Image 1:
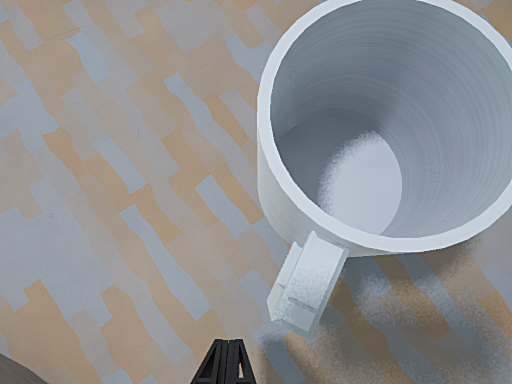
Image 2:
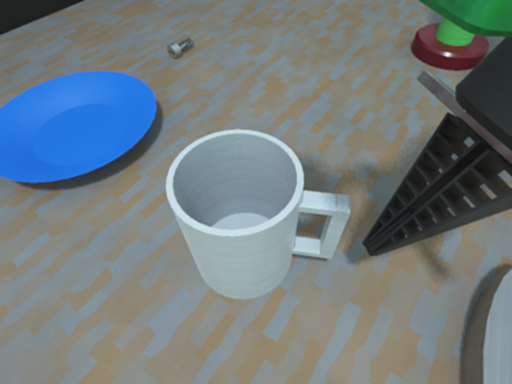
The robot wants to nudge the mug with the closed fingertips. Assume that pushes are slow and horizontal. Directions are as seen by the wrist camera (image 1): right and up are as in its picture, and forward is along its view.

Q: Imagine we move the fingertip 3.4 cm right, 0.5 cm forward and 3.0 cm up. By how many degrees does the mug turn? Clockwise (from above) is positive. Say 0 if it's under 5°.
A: -11

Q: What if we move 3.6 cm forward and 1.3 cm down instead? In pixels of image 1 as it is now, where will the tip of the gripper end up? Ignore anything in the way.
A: (234, 343)

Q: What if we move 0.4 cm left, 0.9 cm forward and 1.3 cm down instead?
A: (218, 373)

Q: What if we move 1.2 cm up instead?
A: (229, 312)
